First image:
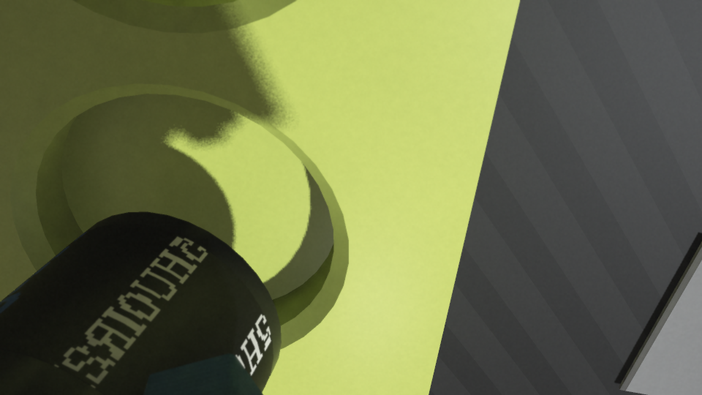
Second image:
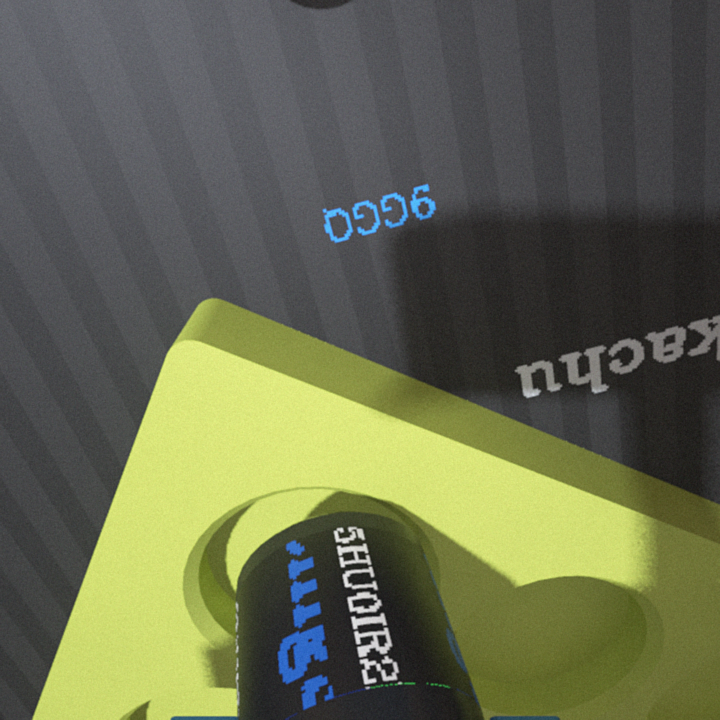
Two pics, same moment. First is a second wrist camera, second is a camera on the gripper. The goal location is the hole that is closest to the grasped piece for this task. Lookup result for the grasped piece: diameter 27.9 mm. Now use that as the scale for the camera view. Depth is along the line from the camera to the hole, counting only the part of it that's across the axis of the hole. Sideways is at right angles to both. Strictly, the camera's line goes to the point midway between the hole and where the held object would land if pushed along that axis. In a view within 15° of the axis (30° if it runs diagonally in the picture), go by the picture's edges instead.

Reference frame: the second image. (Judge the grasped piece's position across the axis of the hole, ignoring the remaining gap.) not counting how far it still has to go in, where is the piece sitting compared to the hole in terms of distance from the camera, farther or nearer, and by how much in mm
nearer, 7.1 mm
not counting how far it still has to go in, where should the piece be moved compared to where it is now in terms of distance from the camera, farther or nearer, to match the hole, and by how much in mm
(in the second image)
farther, 7.1 mm
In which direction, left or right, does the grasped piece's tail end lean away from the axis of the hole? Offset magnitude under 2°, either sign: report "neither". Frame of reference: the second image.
right
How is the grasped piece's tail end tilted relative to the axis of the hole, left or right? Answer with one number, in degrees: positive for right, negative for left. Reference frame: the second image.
8
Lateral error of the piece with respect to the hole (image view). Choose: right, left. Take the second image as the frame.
Right
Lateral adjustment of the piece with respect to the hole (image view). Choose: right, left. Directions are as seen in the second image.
Left
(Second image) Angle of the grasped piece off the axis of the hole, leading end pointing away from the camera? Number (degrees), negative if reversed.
-7
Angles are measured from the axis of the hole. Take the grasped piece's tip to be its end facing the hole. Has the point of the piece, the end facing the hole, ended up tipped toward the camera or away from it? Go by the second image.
Toward the camera
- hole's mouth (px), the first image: (180, 242)
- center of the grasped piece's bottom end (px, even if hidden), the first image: (180, 303)
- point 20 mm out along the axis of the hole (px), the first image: (114, 370)
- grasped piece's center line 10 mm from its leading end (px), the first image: (136, 357)
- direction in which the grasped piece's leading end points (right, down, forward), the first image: [0.26, -0.46, 0.85]
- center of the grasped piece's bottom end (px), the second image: (331, 568)
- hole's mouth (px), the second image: (313, 590)
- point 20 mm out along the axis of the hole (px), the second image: (311, 716)
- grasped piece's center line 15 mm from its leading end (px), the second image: (349, 666)
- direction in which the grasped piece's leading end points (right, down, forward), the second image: [-0.20, -0.52, 0.83]
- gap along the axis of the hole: 2.4 mm
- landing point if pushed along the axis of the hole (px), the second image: (331, 556)
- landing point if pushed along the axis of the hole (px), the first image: (186, 290)
